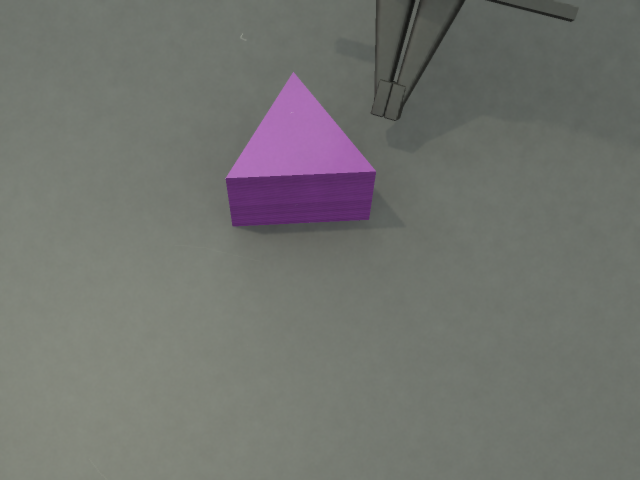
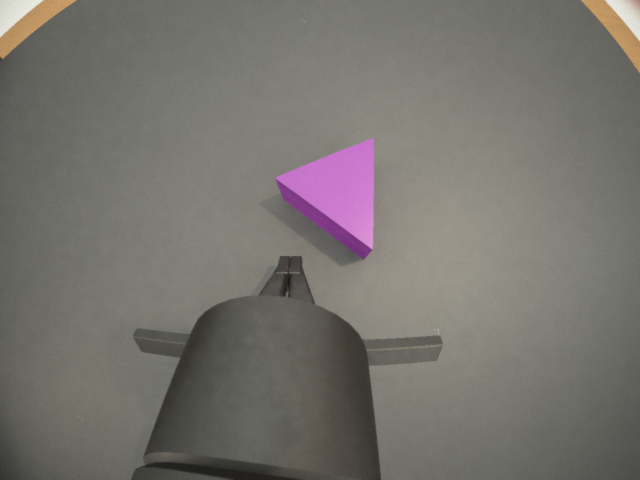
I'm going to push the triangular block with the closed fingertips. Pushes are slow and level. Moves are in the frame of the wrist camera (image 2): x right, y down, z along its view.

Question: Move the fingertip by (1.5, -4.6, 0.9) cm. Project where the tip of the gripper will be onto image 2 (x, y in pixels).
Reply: (317, 187)

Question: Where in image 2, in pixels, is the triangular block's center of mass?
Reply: (339, 196)

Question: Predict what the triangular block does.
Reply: It slides, and turns clockwise by about 35° (seen from above).

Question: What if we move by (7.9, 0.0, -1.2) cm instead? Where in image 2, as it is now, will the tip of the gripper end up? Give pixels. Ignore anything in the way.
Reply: (434, 266)

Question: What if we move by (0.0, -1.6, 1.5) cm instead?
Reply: (293, 237)

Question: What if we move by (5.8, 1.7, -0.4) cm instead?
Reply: (392, 294)

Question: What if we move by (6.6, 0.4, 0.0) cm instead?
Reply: (404, 270)
